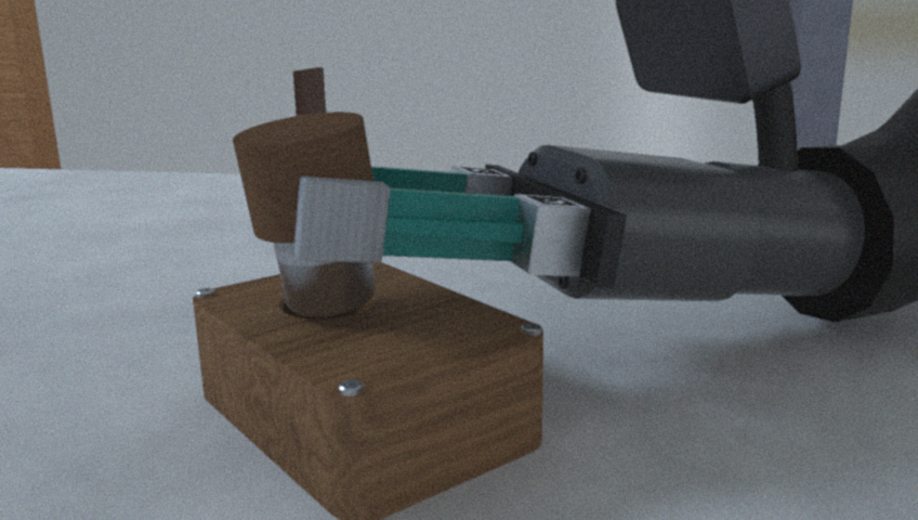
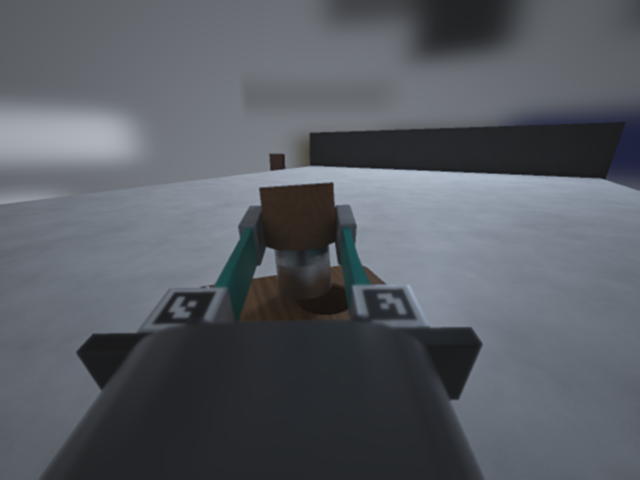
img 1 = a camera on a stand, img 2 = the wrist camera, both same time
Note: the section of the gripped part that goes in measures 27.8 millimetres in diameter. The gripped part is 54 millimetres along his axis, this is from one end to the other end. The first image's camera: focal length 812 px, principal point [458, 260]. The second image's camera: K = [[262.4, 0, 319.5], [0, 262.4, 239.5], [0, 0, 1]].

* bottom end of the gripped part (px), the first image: [332, 297]
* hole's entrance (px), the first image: [328, 301]
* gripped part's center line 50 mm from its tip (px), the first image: [301, 140]
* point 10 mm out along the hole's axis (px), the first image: [326, 272]
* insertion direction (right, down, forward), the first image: [0.02, 0.96, 0.29]
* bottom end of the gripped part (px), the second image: [305, 288]
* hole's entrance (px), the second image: [325, 297]
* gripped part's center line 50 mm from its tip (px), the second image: [297, 192]
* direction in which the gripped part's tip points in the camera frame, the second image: [0.07, 0.97, 0.21]
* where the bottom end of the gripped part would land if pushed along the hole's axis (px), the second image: [305, 296]
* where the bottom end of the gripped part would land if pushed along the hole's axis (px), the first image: [333, 312]
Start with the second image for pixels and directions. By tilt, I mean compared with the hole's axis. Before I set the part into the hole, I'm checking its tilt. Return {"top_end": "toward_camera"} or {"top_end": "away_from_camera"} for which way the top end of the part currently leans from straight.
{"top_end": "away_from_camera"}
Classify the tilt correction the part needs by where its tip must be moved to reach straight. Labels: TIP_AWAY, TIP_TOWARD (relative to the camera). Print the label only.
TIP_AWAY
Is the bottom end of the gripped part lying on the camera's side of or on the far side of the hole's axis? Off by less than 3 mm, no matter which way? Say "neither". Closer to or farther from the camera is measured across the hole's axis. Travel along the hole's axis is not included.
neither
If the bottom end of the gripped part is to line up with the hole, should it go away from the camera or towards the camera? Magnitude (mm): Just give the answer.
towards, 1 mm
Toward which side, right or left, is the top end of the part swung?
left
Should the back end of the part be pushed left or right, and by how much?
Right, 4°
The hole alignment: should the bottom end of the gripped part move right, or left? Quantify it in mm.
right, 10 mm
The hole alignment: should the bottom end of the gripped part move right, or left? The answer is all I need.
right
